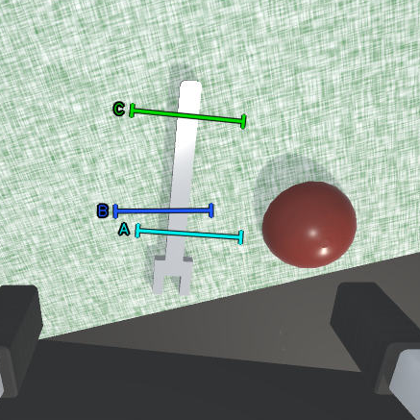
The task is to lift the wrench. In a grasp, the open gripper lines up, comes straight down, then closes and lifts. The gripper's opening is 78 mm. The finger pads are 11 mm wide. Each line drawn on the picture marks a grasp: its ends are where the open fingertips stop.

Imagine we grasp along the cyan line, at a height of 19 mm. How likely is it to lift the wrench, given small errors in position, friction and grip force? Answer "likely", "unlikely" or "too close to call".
unlikely
